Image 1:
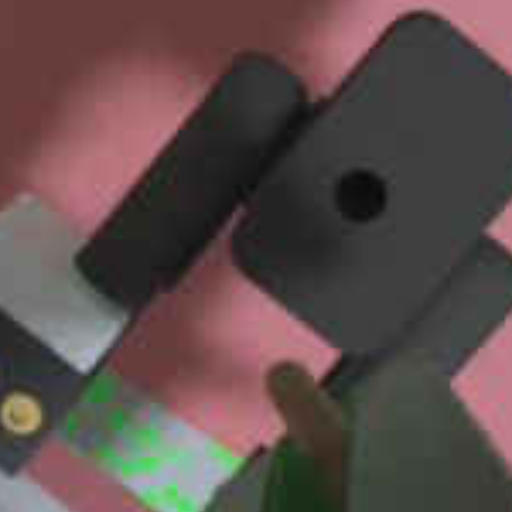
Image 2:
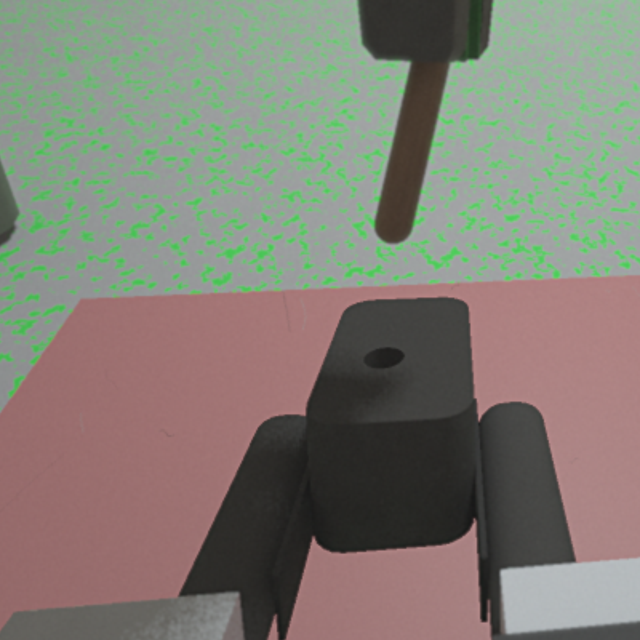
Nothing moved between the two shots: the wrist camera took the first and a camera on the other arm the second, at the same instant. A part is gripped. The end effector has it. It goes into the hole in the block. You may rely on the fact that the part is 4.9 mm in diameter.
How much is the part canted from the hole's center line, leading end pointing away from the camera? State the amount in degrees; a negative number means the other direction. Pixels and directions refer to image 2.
-7.2
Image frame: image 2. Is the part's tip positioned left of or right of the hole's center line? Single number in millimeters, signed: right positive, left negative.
1.3
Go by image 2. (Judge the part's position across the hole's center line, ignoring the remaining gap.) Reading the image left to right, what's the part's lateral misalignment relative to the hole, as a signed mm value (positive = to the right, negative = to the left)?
+1.3 mm
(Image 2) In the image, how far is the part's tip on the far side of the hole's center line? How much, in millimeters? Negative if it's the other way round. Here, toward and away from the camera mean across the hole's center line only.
-16.0
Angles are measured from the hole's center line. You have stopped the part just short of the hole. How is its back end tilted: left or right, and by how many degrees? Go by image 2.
Right, 14.5°
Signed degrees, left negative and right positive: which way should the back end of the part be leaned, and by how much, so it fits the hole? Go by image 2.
-14.5°
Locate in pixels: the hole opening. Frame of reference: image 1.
[360, 196]
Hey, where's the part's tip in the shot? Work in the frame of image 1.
[283, 375]
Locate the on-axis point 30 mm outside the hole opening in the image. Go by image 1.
[356, 251]
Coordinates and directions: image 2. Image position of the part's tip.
[389, 243]
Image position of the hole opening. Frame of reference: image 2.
[384, 357]
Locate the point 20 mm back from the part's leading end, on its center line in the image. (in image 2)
[424, 88]
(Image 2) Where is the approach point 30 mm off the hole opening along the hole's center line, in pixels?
[377, 172]
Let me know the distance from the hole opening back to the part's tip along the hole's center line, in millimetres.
24.4 mm
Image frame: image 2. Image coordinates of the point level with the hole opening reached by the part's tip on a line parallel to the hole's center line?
[395, 418]
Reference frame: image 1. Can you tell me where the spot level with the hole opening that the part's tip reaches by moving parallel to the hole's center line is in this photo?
[296, 314]
